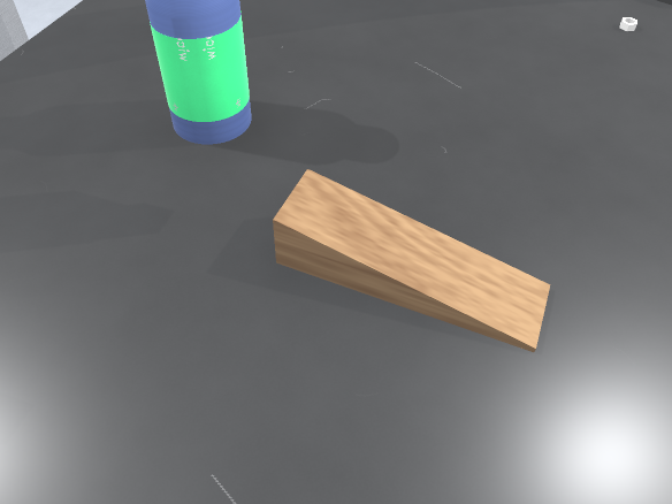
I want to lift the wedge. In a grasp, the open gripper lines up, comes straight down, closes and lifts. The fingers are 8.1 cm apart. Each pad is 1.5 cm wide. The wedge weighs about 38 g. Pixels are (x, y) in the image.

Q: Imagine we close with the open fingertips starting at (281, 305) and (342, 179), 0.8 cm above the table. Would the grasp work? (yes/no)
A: yes
